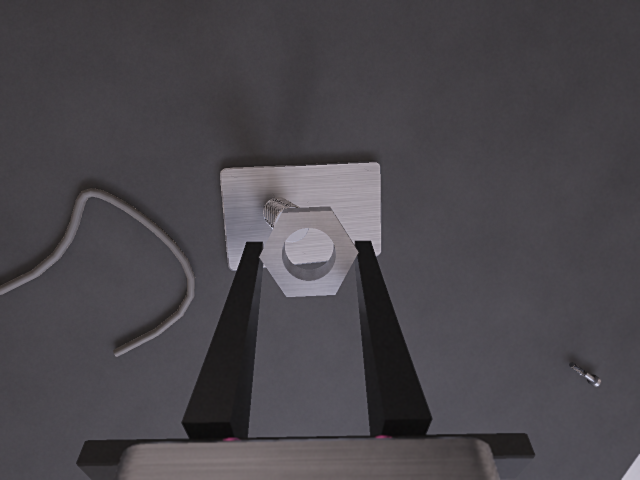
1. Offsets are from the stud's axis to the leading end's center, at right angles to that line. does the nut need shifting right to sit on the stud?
yes
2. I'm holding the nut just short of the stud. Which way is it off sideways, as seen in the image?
Left.
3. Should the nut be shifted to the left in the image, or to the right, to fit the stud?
It should be shifted to the right.
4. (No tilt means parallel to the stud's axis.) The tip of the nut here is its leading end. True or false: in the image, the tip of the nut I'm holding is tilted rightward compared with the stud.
True
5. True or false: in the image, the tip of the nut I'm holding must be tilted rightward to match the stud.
False
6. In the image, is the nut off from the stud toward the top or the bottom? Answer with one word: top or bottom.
bottom
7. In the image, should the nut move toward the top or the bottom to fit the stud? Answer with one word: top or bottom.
top
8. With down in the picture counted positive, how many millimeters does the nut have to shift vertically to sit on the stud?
-1.3 mm
